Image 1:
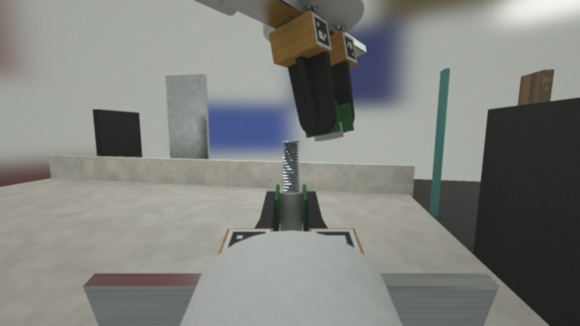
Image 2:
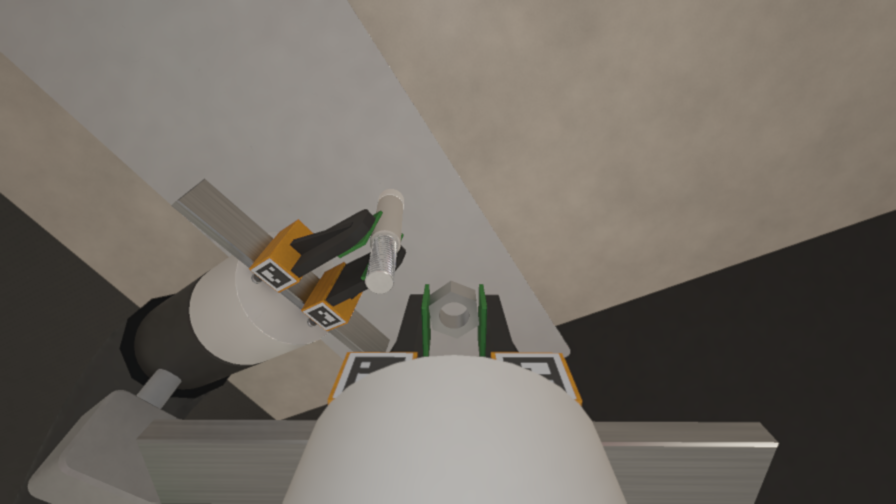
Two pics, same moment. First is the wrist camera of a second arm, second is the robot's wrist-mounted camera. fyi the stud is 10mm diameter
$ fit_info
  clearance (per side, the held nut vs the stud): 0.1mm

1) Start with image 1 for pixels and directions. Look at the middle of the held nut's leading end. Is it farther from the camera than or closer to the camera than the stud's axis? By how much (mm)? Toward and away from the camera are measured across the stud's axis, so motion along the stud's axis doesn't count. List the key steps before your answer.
Image 1: leading end at [328, 139], stud at [291, 141]
Image 2: leading end at [454, 303], stud at [379, 282]
Let g be the gap along the axis, d the offset away from image 1's camera, and s the offset to the right in image 1
s ≈ 21.3 mm
In image 1 it looks 1.0 mm out along the axis: 1.0 g - 0.03 d = 1.0
In image 2 it looks 27.0 mm across the axis (right is positive): 0.72 d + 0.69 s = 27.0
Solving: g = 1.5 mm, d = 17.1 mm
So: farther, 17.1 mm
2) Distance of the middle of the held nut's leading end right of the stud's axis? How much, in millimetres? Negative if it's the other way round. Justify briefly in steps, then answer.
Leading end at [328, 139], stud at [291, 141]
Gap along the axis ≈ 1.5 mm
Pushed straight on, it lands at [328, 141]
Its miss has a component of 37.7 px right
Scale that way ≈ 1.77 px/mm
Offset = 37.7 / 1.77 = 21.3 mm
So: 21.3
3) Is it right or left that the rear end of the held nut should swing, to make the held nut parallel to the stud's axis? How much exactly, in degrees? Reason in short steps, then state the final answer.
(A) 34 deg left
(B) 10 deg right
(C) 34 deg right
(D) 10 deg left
Leading end at [328, 139]
10 mm back along its center line: [326, 122]
If it were straight, that would be at [329, 122]
The difference has a component of 2.8 px left
At about 1.69 px/mm, that's 2.8 / 1.69 = 1.7 mm
Its rear end leans asin(1.7 / 10) = 10° that way, so its leading end points right
So: B
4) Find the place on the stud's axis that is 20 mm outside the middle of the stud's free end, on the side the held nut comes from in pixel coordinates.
[291, 103]
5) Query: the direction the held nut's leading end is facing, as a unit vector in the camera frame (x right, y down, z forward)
[0.17, 0.99, 0.03]
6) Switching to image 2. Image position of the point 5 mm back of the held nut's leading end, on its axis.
[454, 310]
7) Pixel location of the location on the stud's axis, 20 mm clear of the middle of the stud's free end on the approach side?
[374, 320]
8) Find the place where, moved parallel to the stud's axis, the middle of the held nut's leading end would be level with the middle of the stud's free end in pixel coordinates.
[453, 300]
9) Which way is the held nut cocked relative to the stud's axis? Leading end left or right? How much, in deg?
right, 5 deg
